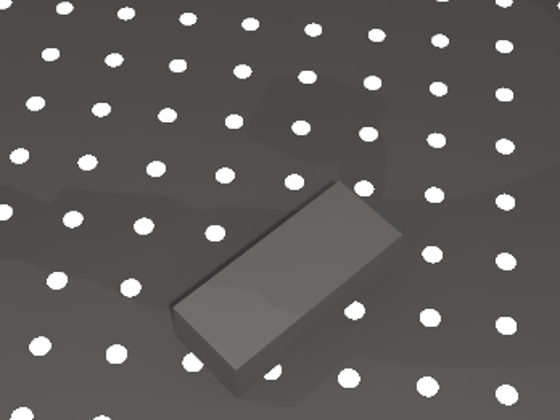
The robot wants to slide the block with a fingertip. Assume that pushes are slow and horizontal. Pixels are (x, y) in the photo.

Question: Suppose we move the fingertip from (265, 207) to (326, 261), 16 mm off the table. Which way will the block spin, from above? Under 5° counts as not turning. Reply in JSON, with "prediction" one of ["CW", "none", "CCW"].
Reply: {"prediction": "CW"}
